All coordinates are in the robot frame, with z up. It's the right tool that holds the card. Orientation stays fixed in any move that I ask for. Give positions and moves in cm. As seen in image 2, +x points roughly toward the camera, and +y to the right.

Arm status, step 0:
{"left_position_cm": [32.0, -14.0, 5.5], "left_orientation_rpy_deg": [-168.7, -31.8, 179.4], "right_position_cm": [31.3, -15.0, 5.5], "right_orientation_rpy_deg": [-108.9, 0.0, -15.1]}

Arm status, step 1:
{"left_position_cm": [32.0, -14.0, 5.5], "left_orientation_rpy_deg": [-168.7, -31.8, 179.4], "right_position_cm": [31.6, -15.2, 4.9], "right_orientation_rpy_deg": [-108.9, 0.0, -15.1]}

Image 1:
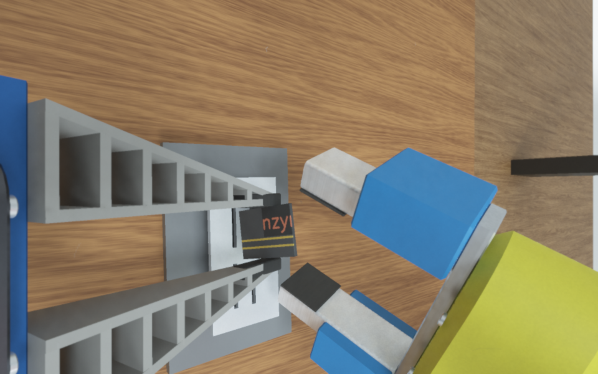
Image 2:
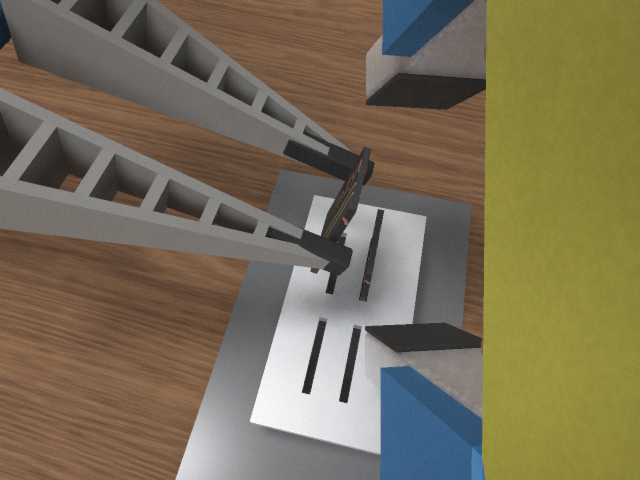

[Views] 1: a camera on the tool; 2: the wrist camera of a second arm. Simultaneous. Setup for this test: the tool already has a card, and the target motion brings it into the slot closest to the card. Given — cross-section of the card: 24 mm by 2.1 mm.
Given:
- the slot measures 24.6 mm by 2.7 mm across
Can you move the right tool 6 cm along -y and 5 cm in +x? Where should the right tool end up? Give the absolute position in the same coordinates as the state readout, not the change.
[36.6, -21.2, 4.9]

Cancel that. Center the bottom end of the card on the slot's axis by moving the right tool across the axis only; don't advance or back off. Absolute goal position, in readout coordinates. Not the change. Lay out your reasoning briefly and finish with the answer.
Now at [31.6, -15.2, 4.9]
Move by [-0.2, 0.5, 0.0]
x: 31.6 - 0.2 = 31.4
y: -15.2 + 0.5 = -14.7
z: 4.9 + 0.0 = 4.9
Final answer: [31.4, -14.7, 4.9]
